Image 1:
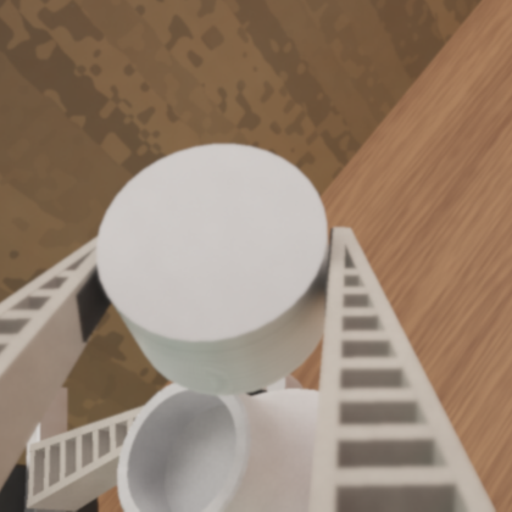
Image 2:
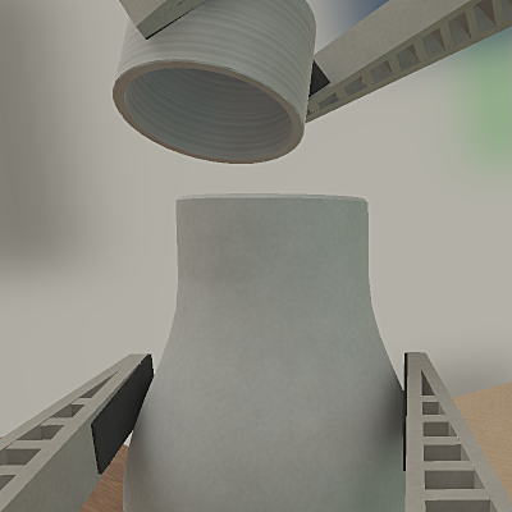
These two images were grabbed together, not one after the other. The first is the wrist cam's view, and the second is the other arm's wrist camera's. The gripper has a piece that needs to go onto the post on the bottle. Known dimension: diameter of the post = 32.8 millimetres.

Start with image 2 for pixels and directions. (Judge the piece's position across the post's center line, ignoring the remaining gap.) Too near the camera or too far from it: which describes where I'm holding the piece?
Too far from it.
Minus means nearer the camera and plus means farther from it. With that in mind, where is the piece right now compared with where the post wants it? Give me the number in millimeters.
+30 mm
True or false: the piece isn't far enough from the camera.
False
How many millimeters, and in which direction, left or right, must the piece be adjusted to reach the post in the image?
11 mm, right
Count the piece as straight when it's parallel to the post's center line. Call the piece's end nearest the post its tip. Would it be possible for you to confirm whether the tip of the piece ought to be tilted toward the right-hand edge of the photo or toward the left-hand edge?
It ought to be tilted toward the right-hand edge.
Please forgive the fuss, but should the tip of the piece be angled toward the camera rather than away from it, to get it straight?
No
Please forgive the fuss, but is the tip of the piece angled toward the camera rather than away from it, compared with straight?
Yes
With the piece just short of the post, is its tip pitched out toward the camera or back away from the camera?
Out toward the camera
